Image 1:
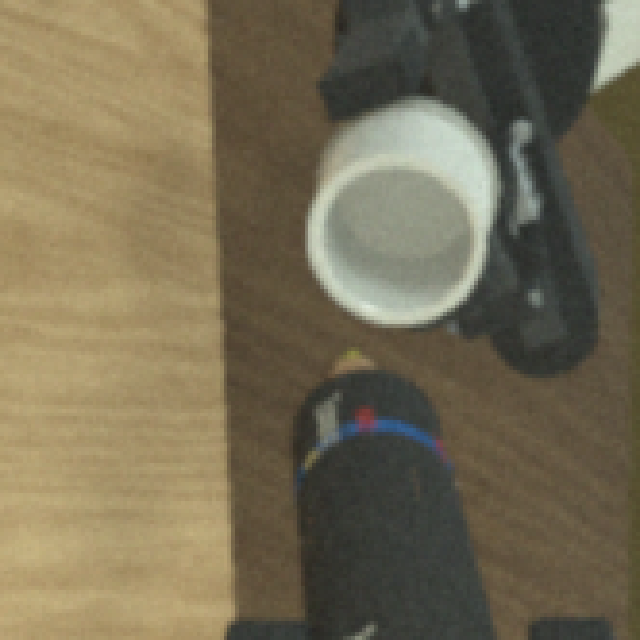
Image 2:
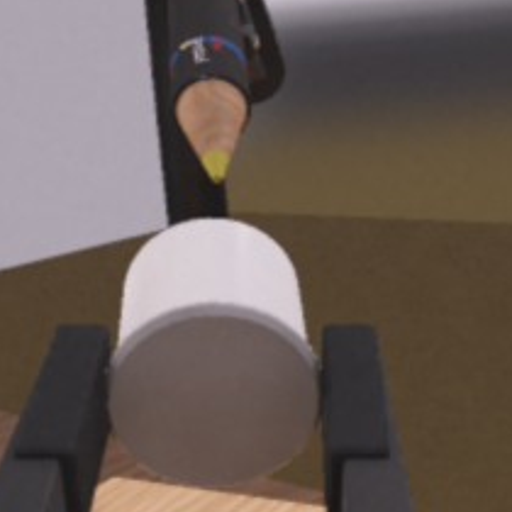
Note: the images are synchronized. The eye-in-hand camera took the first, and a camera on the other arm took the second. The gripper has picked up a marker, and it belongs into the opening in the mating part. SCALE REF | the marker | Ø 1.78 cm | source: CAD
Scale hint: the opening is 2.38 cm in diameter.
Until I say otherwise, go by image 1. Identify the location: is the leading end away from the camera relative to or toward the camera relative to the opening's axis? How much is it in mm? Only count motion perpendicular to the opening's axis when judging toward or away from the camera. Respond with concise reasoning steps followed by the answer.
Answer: Image 1: leading end at [352, 356], opening at [396, 241]
Image 2: leading end at [217, 179], opening at [211, 296]
Let g be the gap along the axis, d the offset away from image 1's camera, and s the offset to the right in image 1
s ≈ -2.5 mm
In image 1 it looks 16.1 mm out along the axis: 0.33 g + 0.94 d + 0.01 s = 16.1
In image 2 it looks 23.7 mm out along the axis: 0.5 g - 0.49 d + 0.71 s = 23.7
Solving: g = 50.4 mm, d = -0.5 mm
Final answer: Toward, 0.5 mm
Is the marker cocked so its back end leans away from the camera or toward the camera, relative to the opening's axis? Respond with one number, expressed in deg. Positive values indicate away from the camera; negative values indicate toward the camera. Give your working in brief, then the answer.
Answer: Leading end at [352, 356]
50 mm back along its center line: [380, 519]
If it were straight, that would be at [309, 533]
The difference has a component of 26.3 px toward the camera
At about 8.17 px/mm, that's 26.3 / 8.17 = 3.2 mm
Its back end leans asin(3.2 / 50) = 4° that way, so its leading end points away from the camera
Final answer: -4
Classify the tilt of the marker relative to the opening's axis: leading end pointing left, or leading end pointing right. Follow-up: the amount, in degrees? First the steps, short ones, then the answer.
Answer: Leading end at [352, 356]
50 mm back along its center line: [380, 519]
If it were straight, that would be at [309, 533]
The difference has a component of 66.0 px right
At about 9.33 px/mm, that's 66.0 / 9.33 = 7.1 mm
Its back end leans asin(7.1 / 50) = 8° that way, so its leading end points left
Final answer: Left, 8°
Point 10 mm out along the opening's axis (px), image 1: [392, 262]
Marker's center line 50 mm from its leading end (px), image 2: [207, 63]
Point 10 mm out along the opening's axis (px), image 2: [211, 266]
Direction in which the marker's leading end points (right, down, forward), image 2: [0.10, 0.61, -0.79]
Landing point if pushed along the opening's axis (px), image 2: [222, 306]
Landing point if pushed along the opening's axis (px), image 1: [381, 235]
